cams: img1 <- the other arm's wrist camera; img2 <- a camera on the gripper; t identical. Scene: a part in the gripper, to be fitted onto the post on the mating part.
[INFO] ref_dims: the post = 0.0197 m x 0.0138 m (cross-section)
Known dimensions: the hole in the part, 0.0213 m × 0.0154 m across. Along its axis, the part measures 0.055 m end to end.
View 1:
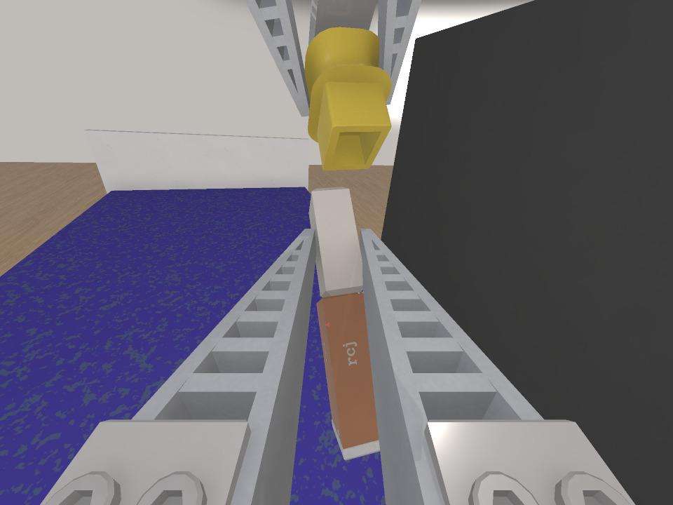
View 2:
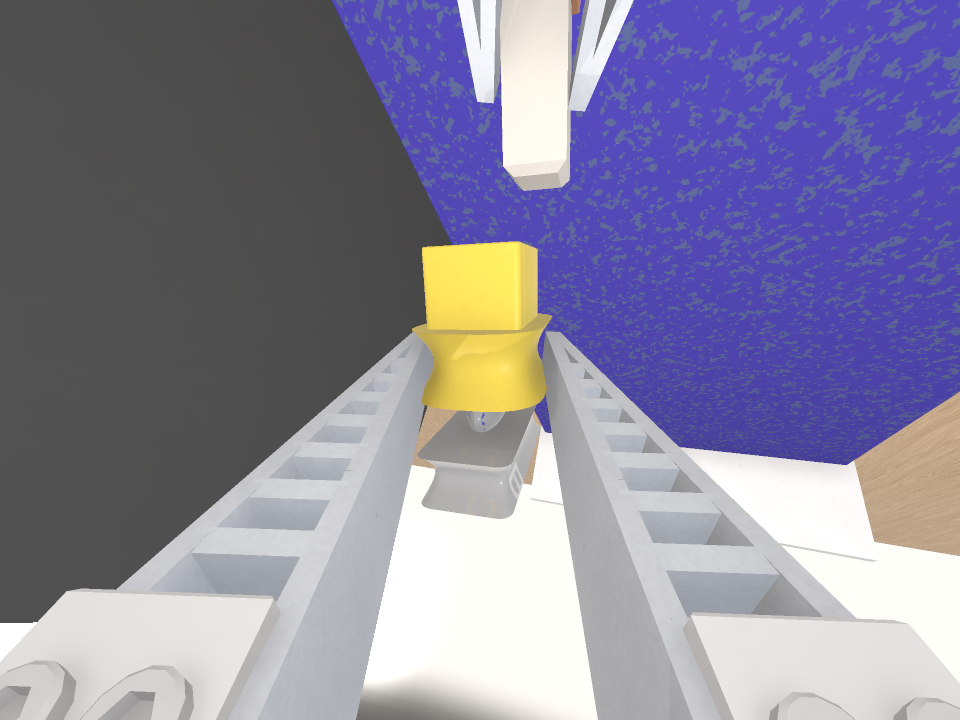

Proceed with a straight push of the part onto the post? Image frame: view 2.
Not yet. Move the part 13.3 mm right and 5.6 mm away from the camera. Then guide it straight on.
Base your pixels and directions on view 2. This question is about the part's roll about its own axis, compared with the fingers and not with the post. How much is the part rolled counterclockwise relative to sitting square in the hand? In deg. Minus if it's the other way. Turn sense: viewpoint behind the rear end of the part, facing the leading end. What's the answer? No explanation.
15
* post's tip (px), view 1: [326, 197]
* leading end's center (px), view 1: [353, 150]
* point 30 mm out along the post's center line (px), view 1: [316, 132]
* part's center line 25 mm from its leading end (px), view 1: [343, 97]
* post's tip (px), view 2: [539, 182]
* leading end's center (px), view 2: [485, 247]
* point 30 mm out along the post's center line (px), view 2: [539, 306]
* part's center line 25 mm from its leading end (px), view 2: [488, 349]
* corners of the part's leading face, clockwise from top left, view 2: [419, 247], [519, 240], [538, 248], [461, 252]
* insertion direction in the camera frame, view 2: [-0.04, -0.97, -0.22]
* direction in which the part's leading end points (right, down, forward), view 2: [-0.04, -0.97, -0.22]
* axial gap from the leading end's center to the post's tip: 15.1 mm
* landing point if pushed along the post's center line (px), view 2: [482, 180]
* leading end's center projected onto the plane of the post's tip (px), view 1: [360, 185]
